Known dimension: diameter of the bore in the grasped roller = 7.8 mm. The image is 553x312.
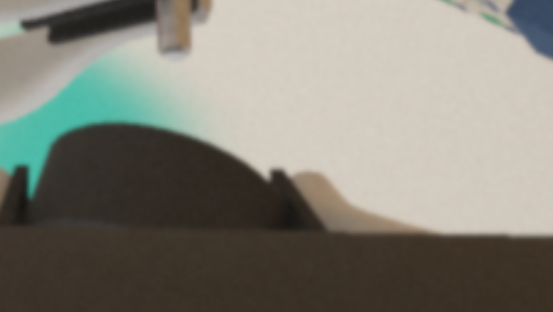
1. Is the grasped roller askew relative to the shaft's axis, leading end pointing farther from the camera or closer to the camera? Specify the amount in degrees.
Farther, 12 degrees
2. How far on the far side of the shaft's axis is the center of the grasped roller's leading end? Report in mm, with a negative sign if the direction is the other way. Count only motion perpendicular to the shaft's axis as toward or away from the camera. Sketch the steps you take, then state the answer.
Leading end at (166, 187), shaft at (174, 56)
Gap along the axis ≈ 22.2 mm
Pushed straight on, it lands at (163, 54)
Its miss has a component of 2.6 px closer to the camera
Scale that way ≈ 2.27 px/mm
Offset = 2.6 / 2.27 = 1.1 mm
=> -1.1
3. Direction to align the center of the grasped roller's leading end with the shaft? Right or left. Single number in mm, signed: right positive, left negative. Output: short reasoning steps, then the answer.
Leading end at (166, 187), shaft at (174, 56)
Gap along the axis ≈ 22.2 mm
Pushed straight on, it lands at (163, 54)
Its miss has a component of 11.2 px left
Scale that way ≈ 6.07 px/mm
Offset = 11.2 / 6.07 = 1.8 mm
=> 1.8
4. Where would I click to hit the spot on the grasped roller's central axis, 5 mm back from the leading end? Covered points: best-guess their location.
(157, 216)
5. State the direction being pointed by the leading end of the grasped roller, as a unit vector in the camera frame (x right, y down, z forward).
[0.30, -0.77, 0.57]
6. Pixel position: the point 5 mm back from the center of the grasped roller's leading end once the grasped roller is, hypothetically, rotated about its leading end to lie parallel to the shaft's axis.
(166, 219)
